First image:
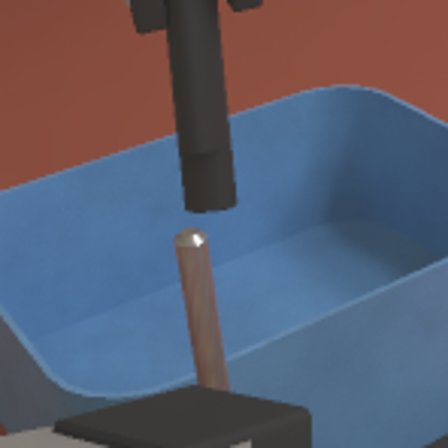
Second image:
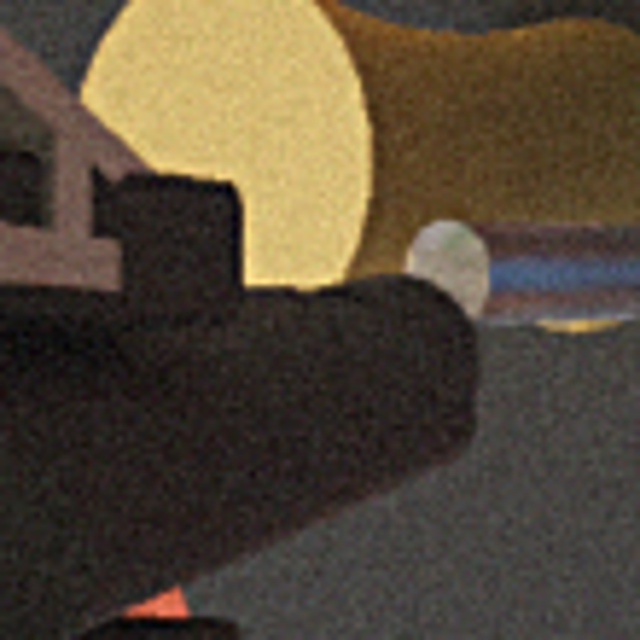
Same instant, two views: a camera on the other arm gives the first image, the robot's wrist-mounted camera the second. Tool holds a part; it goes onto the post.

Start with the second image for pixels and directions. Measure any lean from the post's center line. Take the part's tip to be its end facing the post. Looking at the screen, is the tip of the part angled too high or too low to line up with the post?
Too high

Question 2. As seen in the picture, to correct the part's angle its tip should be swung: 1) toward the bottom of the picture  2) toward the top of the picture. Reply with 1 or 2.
1

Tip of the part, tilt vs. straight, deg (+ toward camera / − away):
-18°

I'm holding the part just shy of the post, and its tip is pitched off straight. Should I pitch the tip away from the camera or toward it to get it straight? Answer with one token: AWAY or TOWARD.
TOWARD

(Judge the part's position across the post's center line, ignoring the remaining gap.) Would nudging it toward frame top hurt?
No

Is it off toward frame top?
No
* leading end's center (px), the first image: (211, 207)
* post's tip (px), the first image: (189, 232)
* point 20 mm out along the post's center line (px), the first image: (176, 149)
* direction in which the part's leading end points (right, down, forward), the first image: [0.08, 0.99, 0.10]
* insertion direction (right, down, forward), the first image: [0.06, 0.91, 0.41]
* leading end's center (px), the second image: (399, 359)
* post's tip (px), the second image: (432, 274)
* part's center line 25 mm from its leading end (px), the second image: (245, 406)
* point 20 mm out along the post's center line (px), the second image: (227, 279)
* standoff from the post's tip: 4.6 mm
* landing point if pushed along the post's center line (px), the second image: (441, 357)
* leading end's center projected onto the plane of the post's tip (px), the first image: (214, 226)

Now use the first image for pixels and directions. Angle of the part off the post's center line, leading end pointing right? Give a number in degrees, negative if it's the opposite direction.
-3
